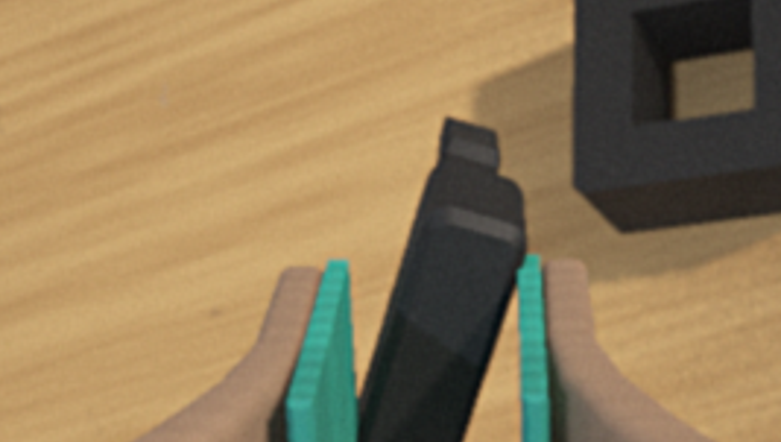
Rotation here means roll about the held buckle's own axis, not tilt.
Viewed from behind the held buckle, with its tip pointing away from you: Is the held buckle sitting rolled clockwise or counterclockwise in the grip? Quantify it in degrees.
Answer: 19.0° clockwise
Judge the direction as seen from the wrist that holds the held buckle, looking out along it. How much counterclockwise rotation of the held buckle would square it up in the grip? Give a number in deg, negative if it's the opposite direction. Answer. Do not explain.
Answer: 19.0
